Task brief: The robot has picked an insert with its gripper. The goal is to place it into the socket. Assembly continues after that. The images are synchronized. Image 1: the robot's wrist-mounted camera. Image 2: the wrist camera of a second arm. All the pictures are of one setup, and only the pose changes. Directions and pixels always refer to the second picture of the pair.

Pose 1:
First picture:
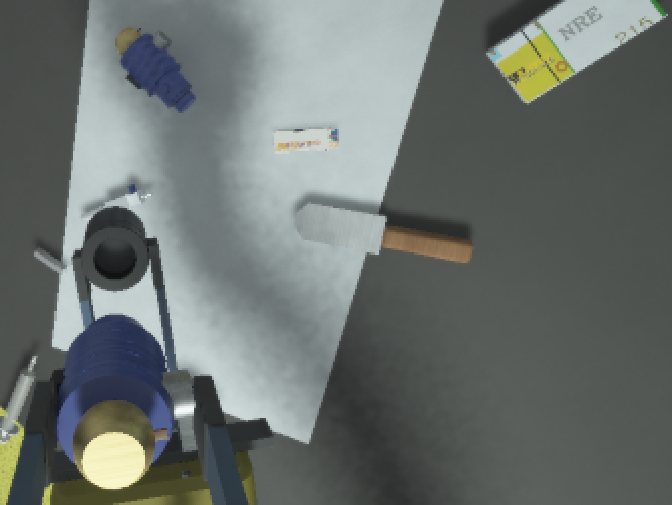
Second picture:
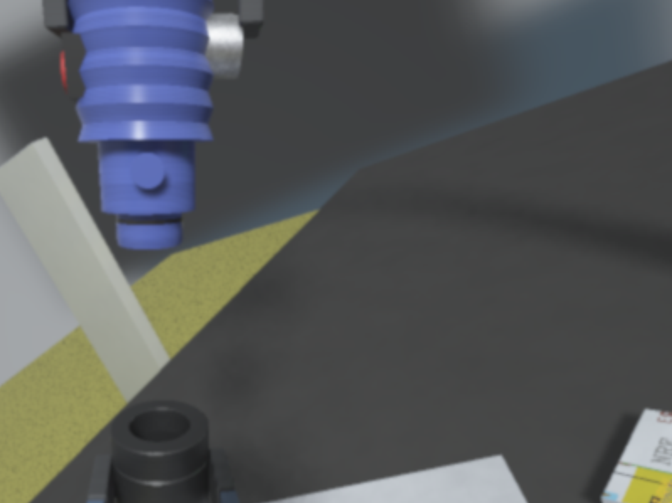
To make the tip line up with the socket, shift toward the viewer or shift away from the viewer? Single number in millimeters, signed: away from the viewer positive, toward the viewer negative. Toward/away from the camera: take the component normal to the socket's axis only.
8
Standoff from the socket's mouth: 59 mm

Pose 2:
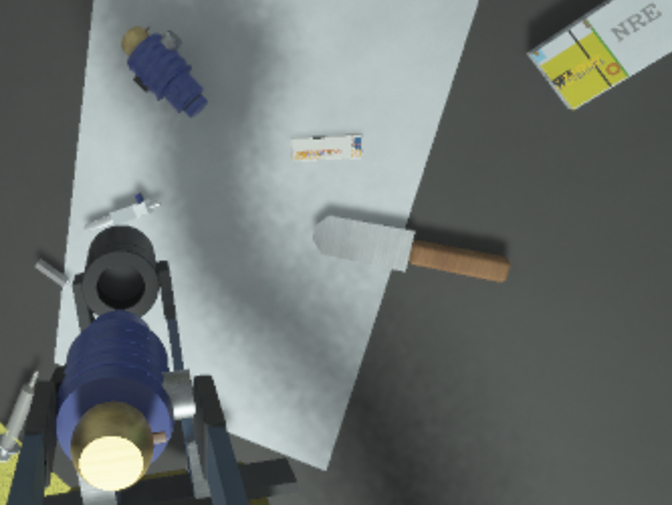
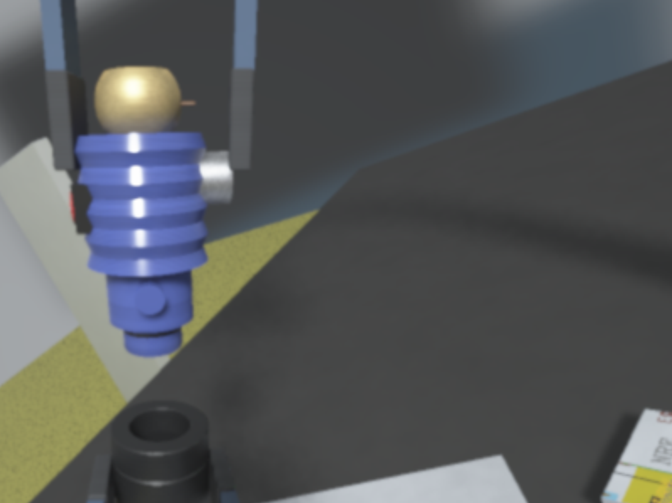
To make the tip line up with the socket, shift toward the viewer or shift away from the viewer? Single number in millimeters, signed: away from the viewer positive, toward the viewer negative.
5
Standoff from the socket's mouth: 29 mm

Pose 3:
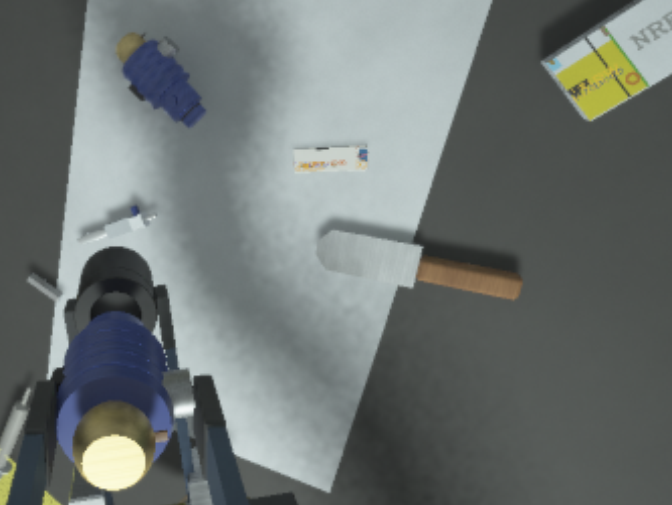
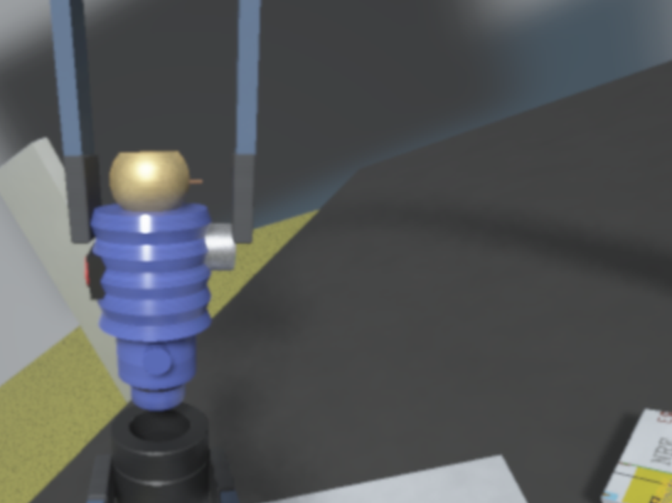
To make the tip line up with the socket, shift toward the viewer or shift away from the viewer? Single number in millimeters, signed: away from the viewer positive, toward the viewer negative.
1
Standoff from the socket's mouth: 10 mm

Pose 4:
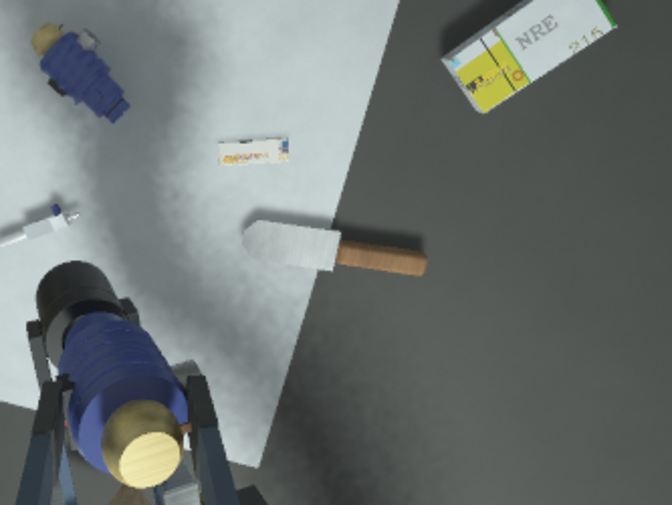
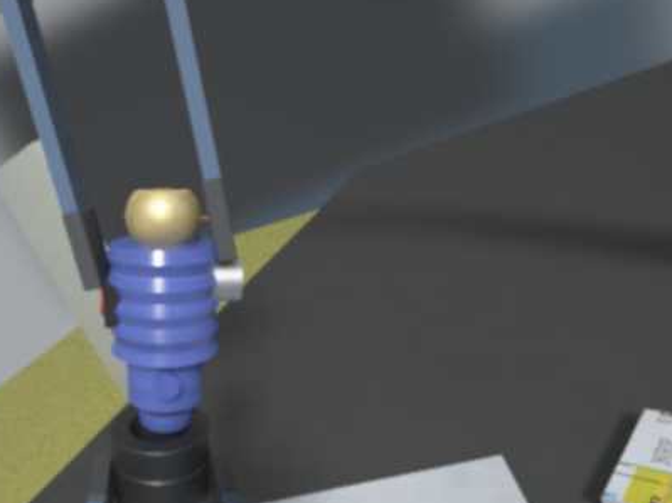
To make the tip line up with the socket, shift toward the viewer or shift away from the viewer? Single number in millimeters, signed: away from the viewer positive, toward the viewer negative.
-2
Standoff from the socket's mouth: 0 mm
